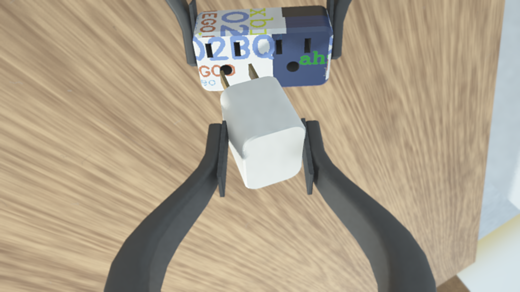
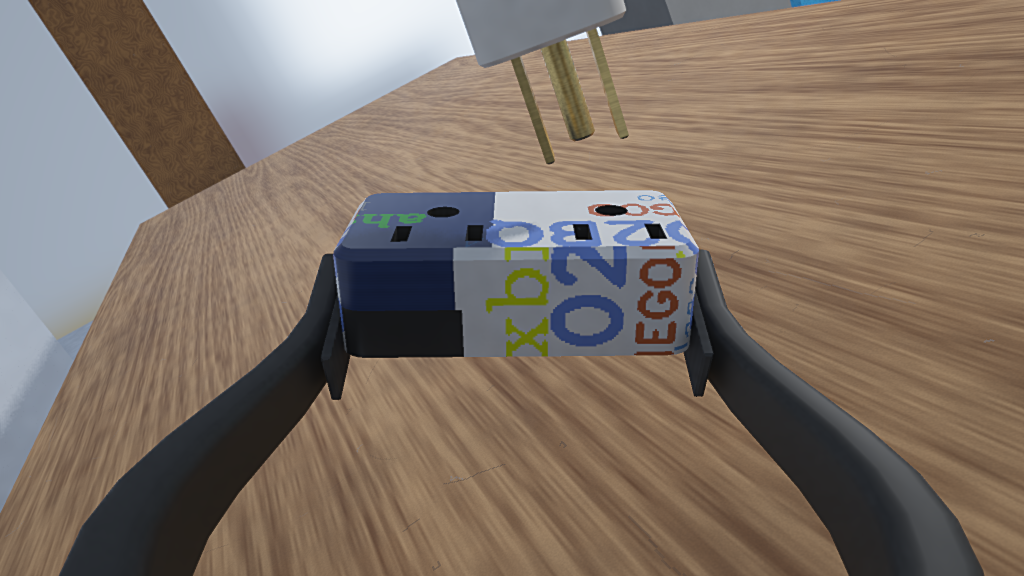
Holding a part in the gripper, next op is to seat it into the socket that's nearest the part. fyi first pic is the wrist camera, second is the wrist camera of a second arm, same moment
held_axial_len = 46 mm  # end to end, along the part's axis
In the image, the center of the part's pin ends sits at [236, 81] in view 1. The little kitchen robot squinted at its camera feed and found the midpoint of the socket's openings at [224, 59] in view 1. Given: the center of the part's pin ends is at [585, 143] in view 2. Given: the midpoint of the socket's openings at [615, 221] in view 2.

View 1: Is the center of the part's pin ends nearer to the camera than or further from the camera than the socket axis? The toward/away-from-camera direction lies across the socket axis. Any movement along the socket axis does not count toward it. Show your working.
View 1: tip at [236, 81], socket at [224, 59]
View 2: tip at [585, 143], socket at [615, 221]
Let g be the gap along the axis, d the offset away from view 1's camera, and s the offset to the right in view 1
s ≈ 5.9 mm
In view 1 it looks 8.7 mm out along the axis: 0.58 g + 0.82 d - 0.02 s = 8.7
In view 2 it looks 13.4 mm out along the axis: 0.94 g + 0.34 d = 13.4
Solving: g = 13.9 mm, d = 0.9 mm
Answer: further

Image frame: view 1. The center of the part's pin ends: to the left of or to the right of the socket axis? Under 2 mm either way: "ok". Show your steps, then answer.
Tip at [236, 81], socket at [224, 59]
Gap along the axis ≈ 13.8 mm
Pushed straight in, it lands at [237, 62]
Its miss has a component of 12.8 px to the right
Scale that way ≈ 2.18 px/mm
Offset = 12.8 / 2.18 = 5.9 mm
Answer: right
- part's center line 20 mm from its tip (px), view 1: [251, 112]
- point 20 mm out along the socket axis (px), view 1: [222, 87]
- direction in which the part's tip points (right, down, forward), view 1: [-0.35, -0.74, 0.58]
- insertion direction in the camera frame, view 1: [-0.02, -0.74, 0.67]
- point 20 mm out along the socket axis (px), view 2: [620, 109]
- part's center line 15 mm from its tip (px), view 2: [557, 58]
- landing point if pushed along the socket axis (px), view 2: [582, 217]
